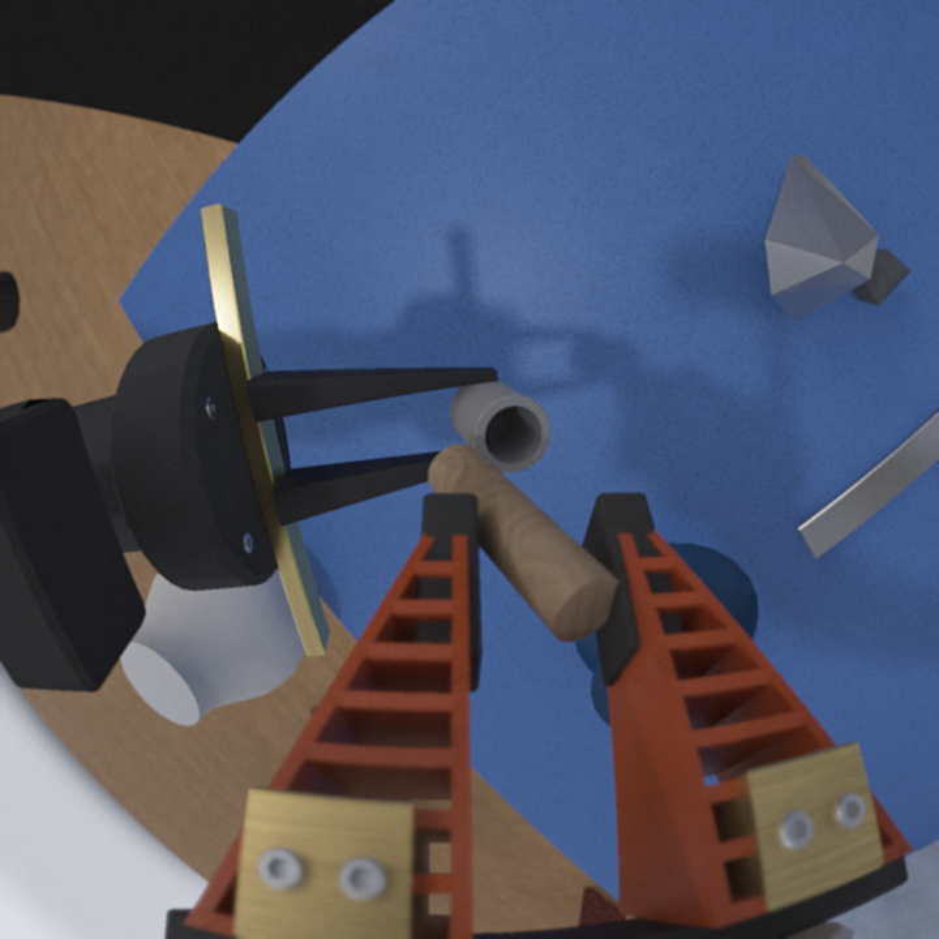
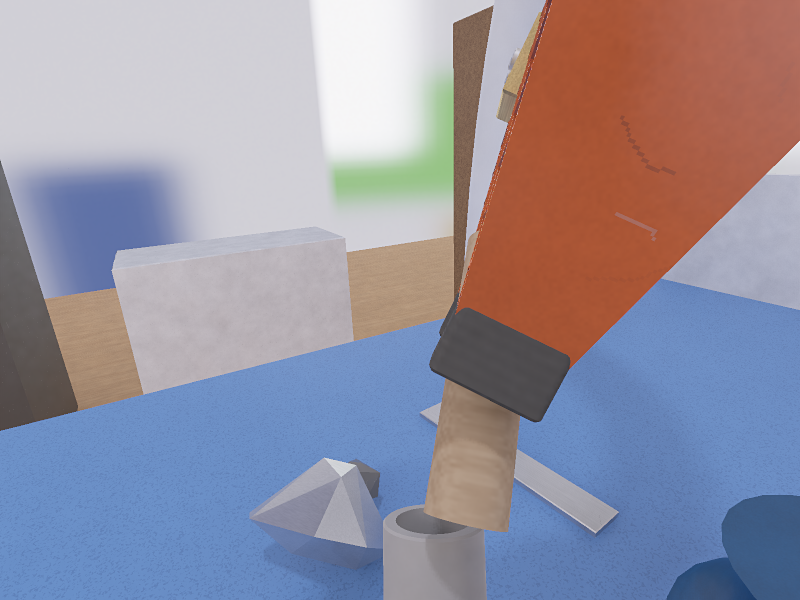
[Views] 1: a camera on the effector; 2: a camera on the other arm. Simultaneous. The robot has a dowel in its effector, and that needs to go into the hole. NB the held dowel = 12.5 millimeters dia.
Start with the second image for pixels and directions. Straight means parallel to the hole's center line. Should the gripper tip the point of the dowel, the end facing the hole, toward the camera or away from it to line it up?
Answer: Away from it
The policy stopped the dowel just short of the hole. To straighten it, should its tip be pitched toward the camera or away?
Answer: Its tip should be pitched away from the camera.
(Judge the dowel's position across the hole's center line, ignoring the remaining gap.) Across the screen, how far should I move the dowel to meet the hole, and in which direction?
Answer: 5.2 mm to the left
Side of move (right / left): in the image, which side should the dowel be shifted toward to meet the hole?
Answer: Left
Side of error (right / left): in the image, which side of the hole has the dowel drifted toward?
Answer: Right
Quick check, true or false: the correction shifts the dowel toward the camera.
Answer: False
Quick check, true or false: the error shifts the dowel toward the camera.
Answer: True
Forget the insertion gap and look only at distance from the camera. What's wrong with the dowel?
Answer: Too close to the camera.
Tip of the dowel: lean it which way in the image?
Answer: Right
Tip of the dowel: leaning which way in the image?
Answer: Left
